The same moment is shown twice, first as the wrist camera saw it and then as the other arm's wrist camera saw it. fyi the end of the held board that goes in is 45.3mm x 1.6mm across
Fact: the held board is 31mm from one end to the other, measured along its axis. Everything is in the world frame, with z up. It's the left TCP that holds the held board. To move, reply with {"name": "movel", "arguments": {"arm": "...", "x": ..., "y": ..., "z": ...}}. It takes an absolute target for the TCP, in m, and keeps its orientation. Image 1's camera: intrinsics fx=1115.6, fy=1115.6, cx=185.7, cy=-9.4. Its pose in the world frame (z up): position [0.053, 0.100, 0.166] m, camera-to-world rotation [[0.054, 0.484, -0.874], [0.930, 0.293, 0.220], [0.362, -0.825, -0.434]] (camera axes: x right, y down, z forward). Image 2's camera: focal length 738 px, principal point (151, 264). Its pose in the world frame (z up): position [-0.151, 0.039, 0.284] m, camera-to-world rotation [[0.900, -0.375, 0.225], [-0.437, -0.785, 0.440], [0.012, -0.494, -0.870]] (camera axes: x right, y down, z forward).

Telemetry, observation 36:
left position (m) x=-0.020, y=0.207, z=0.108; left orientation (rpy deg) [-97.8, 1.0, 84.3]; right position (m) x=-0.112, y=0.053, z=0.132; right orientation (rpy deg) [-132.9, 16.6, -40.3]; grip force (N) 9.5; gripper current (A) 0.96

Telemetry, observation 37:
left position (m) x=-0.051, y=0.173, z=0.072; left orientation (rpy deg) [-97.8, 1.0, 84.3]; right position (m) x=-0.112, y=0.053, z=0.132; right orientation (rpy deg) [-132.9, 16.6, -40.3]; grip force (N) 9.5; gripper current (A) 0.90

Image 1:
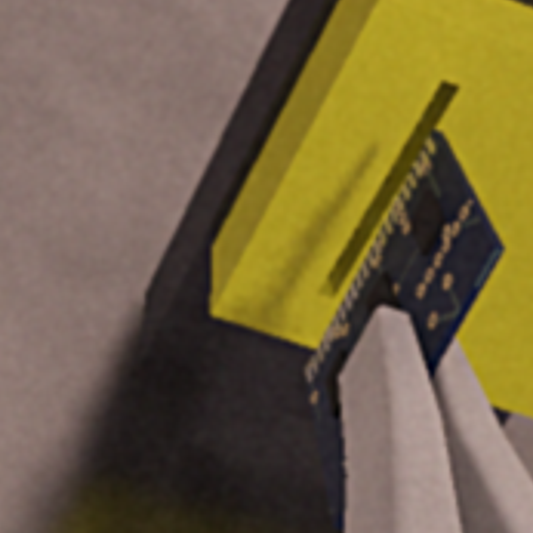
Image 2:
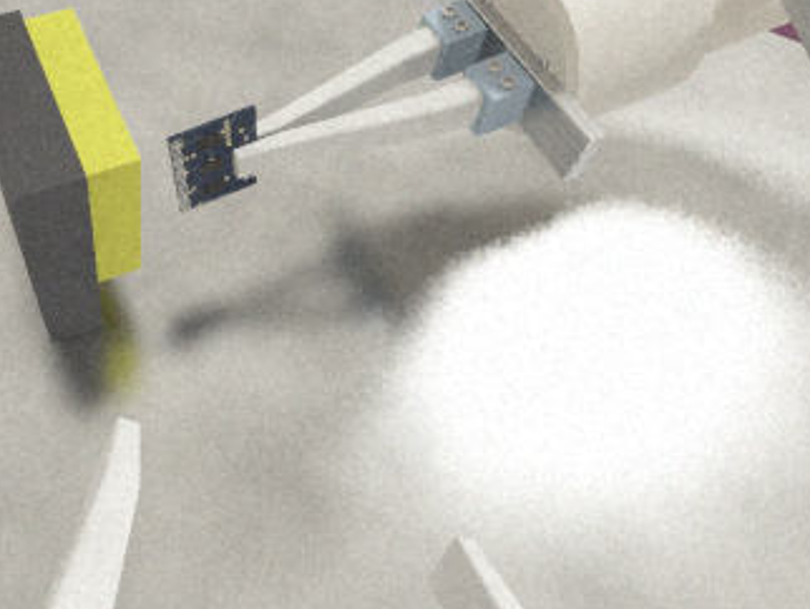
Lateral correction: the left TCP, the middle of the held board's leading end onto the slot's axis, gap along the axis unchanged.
{"name": "movel", "arguments": {"arm": "left", "x": -0.051, "y": 0.178, "z": 0.072}}

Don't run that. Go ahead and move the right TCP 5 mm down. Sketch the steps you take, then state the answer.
Now at x=-0.112, y=0.053, z=0.132
Move by x=0.000, y=0.000, z=-0.005
x: -0.112 + 0.000 = -0.112
y: 0.053 + 0.000 = 0.053
z: 0.132 - 0.005 = 0.127
Answer: {"name": "movel", "arguments": {"arm": "right", "x": -0.112, "y": 0.053, "z": 0.127}}
